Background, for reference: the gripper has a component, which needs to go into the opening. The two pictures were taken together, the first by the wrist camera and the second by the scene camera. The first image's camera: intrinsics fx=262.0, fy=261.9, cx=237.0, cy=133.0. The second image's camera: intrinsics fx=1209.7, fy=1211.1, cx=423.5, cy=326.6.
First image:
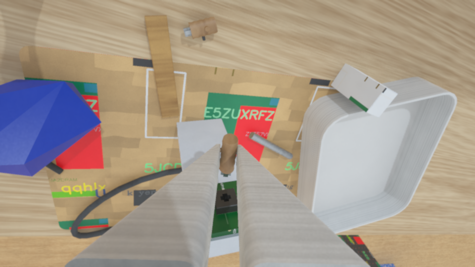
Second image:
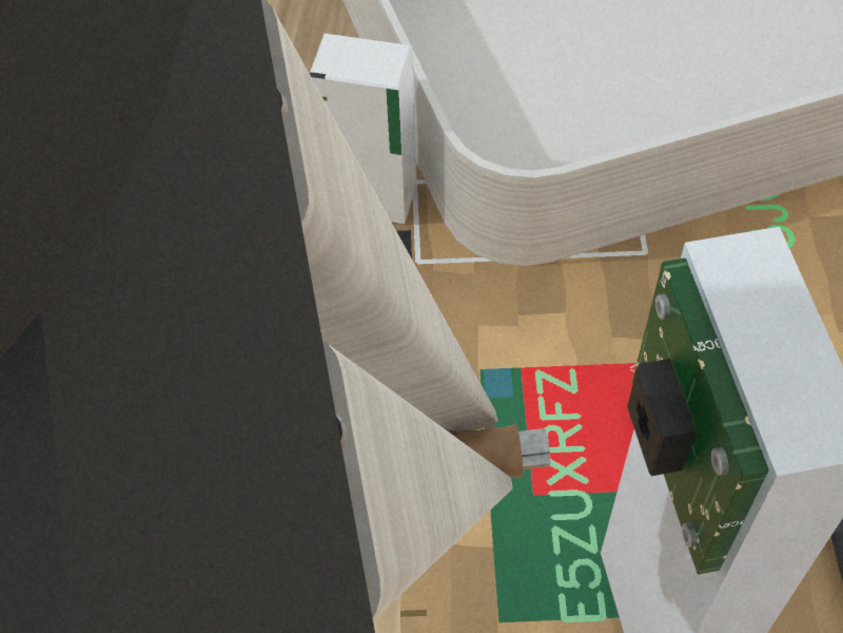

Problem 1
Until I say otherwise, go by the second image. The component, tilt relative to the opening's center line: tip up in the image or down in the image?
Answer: down

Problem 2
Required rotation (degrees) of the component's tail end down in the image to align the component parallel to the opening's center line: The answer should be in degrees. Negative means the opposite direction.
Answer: 4

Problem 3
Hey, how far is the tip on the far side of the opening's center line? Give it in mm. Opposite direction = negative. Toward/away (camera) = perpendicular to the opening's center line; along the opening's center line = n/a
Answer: 3.8

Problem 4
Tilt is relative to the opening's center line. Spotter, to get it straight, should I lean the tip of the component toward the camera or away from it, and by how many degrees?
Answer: Away from the camera, 5°

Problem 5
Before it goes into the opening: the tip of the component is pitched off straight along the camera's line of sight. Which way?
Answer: Toward the lens

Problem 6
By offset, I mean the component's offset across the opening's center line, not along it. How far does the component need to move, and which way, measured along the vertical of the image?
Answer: 1.5 mm toward the top

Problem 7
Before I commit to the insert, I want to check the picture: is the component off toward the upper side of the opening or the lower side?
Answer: It's off toward the lower side in the picture.

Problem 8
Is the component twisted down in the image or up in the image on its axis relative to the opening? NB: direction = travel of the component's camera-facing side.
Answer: down
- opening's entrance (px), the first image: [225, 197]
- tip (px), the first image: [225, 173]
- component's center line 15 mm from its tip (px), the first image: [228, 153]
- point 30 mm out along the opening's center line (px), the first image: [227, 161]
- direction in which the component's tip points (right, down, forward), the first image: [-0.13, 0.86, 0.50]
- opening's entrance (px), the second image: [643, 421]
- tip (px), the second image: [547, 447]
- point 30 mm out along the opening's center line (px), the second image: [474, 451]
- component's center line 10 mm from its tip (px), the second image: [491, 454]
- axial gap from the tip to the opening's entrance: 16.7 mm
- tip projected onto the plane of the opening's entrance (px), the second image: [639, 430]
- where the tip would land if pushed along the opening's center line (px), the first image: [224, 192]
